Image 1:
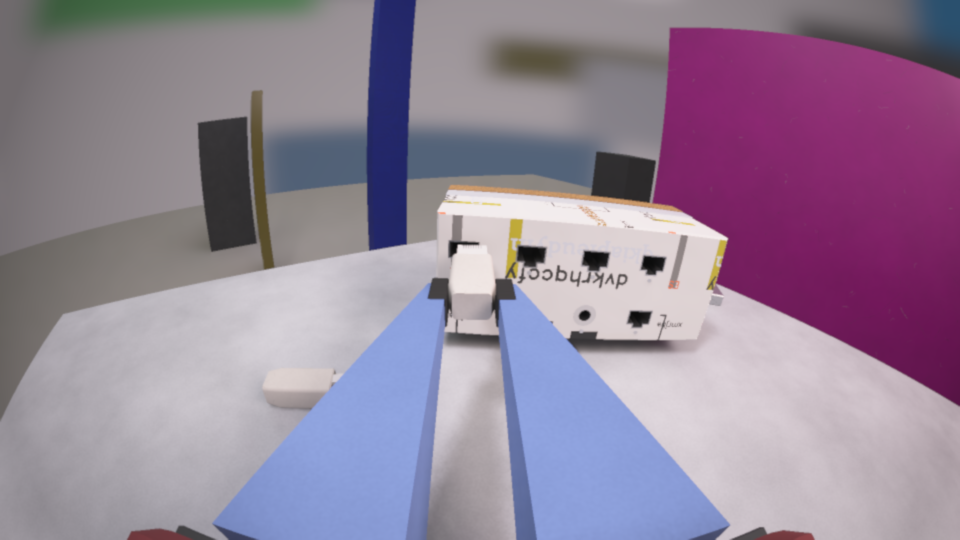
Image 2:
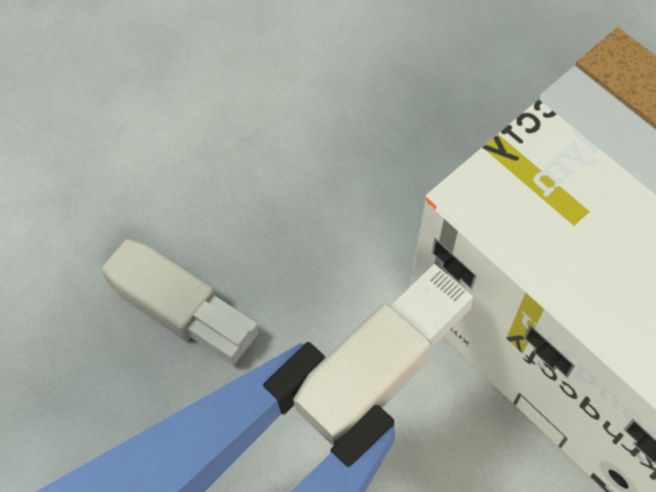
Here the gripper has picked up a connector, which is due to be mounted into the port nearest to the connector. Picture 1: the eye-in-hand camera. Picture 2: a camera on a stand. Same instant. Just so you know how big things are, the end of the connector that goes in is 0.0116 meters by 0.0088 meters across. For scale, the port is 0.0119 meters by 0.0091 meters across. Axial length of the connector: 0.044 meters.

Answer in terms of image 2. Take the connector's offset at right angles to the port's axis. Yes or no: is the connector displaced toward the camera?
Yes
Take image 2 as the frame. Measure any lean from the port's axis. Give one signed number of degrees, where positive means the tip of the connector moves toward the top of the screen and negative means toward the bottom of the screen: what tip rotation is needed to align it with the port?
-3
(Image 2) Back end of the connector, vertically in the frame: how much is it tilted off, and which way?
3°, down
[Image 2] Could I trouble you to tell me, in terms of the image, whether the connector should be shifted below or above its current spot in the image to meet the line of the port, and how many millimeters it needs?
Above, 3.6 mm
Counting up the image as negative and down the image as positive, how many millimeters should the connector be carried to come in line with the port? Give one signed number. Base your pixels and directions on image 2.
-3.6 mm
